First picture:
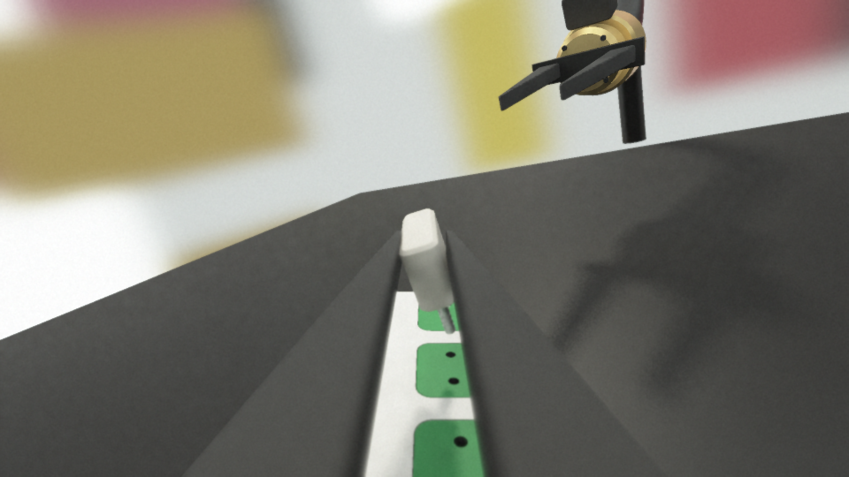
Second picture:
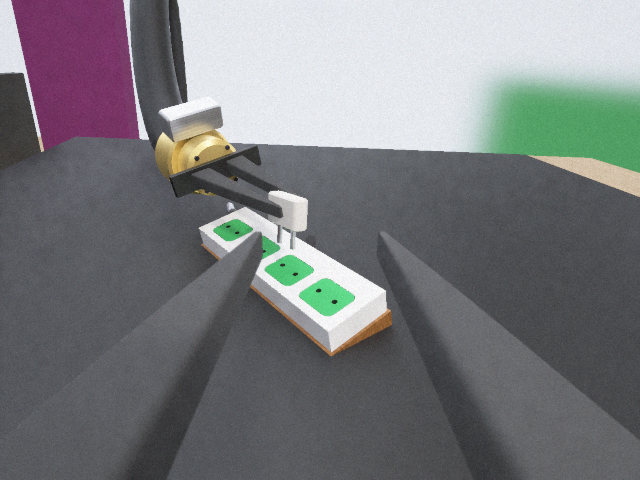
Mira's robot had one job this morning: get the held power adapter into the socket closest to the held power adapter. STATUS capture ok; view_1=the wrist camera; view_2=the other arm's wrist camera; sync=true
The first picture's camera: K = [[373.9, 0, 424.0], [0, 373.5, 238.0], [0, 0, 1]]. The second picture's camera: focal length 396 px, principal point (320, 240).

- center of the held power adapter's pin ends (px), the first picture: (449, 317)
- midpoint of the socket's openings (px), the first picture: (452, 367)
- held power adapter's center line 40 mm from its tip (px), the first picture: (419, 233)
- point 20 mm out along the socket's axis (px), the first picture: (453, 326)
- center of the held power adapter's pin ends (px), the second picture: (285, 245)
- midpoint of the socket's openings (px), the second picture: (288, 269)
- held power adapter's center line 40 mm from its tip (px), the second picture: (287, 198)
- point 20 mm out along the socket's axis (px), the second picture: (285, 250)
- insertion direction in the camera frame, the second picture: [0.12, 0.83, 0.55]
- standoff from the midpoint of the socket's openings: 23.9 mm
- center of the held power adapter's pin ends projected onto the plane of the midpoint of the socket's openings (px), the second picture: (290, 268)
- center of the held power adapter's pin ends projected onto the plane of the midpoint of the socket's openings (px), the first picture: (448, 367)
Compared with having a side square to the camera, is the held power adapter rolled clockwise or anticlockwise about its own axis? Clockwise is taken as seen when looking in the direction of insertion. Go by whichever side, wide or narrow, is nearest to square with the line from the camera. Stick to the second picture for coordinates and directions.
anticlockwise
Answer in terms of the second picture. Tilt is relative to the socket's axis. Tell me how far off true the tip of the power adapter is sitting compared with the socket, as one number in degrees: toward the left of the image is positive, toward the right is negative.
12°
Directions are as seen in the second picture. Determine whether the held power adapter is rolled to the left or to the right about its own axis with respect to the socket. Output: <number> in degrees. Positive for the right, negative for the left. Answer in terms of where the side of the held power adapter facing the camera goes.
0
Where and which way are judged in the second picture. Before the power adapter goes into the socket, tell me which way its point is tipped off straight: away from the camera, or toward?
Toward
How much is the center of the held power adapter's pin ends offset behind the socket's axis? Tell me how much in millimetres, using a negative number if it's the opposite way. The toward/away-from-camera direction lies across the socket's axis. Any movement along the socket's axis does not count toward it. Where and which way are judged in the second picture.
0.9
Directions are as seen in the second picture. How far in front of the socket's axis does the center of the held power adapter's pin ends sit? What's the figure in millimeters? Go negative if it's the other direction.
-0.9
